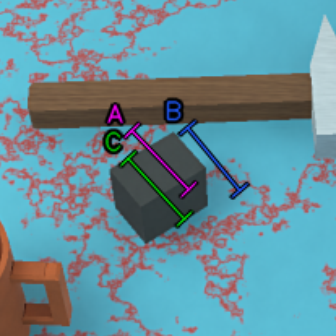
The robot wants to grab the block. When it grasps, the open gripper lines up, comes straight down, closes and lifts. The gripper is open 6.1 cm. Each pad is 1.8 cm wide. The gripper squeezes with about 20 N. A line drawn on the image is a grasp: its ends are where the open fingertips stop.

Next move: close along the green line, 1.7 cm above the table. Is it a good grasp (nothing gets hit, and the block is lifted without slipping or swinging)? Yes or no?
Yes
